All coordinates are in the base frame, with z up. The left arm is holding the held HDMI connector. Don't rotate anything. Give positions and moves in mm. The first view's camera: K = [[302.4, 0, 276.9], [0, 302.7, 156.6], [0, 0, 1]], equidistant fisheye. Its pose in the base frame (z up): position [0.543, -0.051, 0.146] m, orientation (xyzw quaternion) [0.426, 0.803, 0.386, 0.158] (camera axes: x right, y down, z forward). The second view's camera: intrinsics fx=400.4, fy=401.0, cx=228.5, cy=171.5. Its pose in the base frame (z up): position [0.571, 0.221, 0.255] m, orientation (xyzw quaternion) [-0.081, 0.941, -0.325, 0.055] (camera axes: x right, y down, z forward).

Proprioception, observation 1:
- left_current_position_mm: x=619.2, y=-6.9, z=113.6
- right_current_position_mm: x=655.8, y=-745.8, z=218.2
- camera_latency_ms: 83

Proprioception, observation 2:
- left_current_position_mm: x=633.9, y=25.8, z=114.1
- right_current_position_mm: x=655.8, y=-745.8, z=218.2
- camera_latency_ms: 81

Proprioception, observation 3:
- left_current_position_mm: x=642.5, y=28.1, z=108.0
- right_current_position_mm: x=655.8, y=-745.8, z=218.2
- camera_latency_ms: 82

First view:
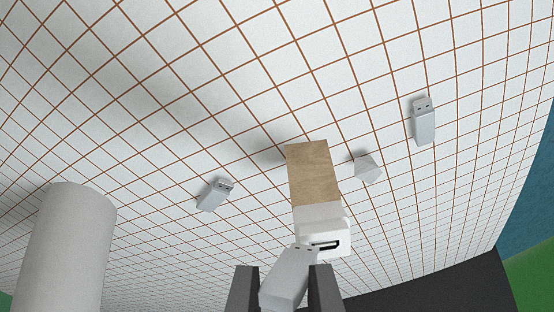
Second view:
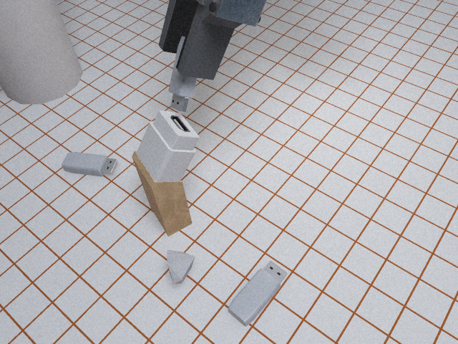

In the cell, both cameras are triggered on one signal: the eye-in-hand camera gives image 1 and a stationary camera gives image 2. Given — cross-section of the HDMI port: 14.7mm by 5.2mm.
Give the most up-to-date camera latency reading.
82 ms

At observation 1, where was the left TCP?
x=619.2, y=-6.9, z=113.6
